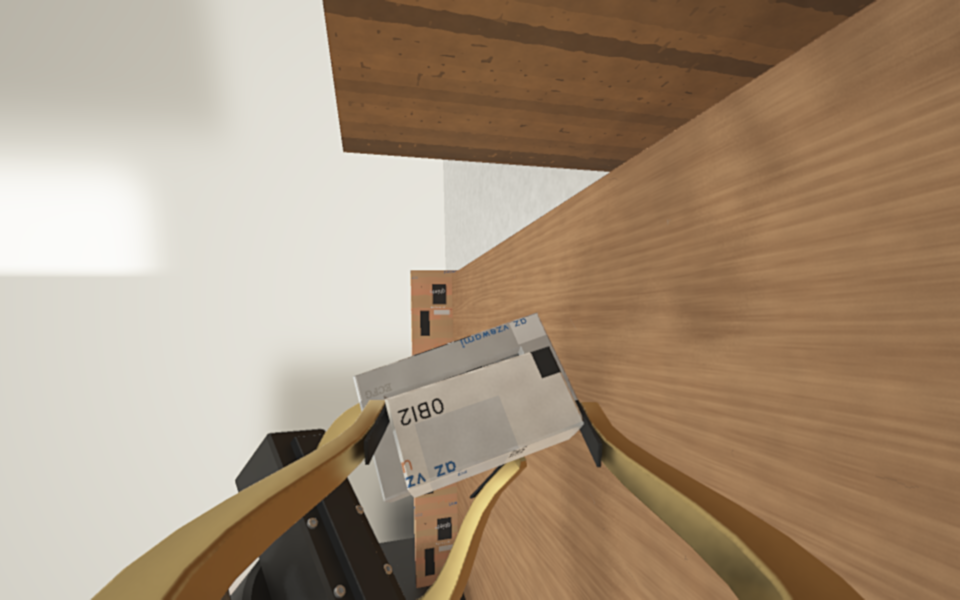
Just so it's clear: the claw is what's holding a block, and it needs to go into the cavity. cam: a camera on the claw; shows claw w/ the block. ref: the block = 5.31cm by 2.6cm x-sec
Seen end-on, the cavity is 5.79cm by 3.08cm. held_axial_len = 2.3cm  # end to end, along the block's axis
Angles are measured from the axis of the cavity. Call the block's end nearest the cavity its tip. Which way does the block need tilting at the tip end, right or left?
Right

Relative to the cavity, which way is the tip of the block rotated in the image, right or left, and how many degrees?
Left, 3 degrees

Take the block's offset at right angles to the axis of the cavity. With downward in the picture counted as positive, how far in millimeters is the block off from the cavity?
+13 mm

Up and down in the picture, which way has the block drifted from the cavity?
Down

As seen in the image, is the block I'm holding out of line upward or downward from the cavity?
downward

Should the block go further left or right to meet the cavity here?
left

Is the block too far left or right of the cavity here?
right

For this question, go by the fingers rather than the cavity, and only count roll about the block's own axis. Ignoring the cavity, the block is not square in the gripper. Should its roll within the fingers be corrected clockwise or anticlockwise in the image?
Clockwise

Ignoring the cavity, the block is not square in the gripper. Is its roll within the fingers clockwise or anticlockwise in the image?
Anticlockwise

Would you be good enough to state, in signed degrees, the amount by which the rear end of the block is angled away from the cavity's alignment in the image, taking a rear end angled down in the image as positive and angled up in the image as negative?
-3°

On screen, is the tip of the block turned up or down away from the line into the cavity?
down

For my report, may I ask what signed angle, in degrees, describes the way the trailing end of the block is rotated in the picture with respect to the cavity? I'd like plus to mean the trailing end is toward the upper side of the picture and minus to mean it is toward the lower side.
+3°
